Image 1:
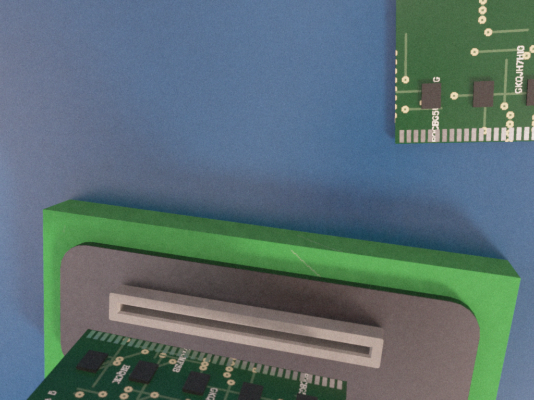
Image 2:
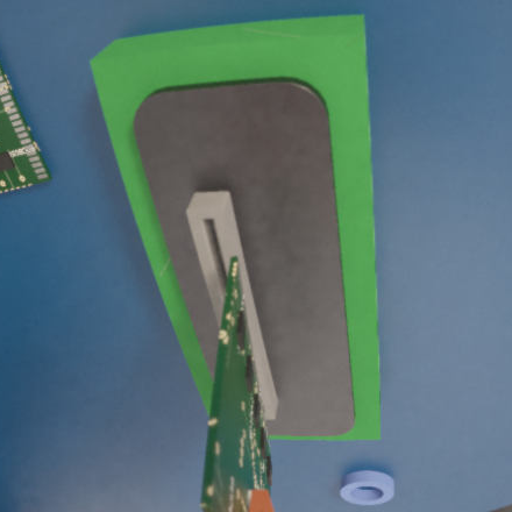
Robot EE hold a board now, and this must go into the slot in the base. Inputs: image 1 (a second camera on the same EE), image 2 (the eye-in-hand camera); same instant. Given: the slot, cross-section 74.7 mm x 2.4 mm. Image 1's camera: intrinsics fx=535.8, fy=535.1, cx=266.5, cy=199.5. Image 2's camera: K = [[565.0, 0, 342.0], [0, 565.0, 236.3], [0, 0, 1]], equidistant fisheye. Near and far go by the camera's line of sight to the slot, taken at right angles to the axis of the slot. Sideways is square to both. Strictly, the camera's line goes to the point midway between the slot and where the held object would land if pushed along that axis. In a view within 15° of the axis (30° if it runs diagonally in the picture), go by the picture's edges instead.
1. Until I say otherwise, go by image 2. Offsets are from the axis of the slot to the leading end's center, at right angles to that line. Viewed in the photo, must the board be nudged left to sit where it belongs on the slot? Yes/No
Yes

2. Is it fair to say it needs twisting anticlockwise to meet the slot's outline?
Yes

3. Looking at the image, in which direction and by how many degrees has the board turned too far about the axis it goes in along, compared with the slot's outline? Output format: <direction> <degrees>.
clockwise 3

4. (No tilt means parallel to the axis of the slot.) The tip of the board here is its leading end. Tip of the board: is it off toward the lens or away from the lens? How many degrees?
Away from the lens, 5°

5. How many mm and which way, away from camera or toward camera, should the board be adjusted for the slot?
3 mm toward the camera.

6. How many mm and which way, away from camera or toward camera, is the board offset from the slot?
3 mm away from the camera.

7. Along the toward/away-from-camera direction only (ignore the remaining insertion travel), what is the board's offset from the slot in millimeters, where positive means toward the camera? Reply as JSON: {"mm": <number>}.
{"mm": -3}

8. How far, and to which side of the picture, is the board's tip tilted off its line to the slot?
5° to the left

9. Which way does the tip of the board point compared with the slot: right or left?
Left

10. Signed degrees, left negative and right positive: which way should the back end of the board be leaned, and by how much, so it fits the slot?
-5°
